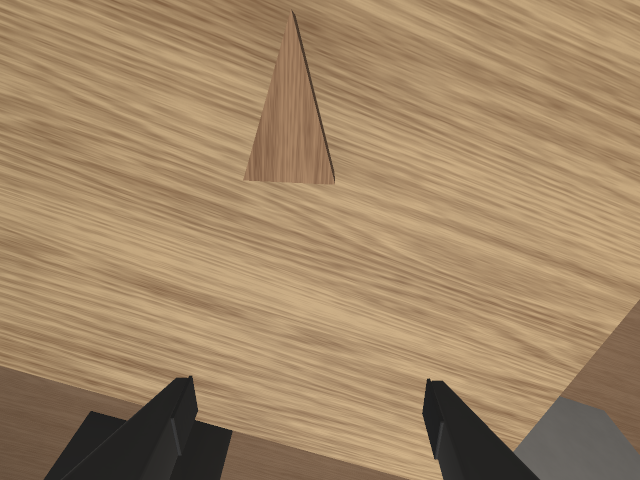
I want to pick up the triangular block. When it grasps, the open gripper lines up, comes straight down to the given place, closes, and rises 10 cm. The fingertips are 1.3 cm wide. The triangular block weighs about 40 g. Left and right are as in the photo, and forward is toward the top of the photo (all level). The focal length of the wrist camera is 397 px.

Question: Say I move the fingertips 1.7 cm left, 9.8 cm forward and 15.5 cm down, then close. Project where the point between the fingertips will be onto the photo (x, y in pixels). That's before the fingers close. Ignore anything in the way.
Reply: (289, 39)

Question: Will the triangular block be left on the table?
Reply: No

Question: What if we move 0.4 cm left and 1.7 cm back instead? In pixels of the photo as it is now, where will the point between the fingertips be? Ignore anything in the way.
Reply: (297, 437)

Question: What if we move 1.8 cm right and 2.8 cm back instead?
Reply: (366, 464)

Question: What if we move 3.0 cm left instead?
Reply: (205, 392)

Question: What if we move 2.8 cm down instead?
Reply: (312, 333)

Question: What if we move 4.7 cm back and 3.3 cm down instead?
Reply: (314, 420)

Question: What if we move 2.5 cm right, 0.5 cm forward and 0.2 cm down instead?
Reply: (396, 375)

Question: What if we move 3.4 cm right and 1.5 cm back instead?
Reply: (422, 434)

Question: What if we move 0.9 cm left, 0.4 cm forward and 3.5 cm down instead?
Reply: (287, 310)
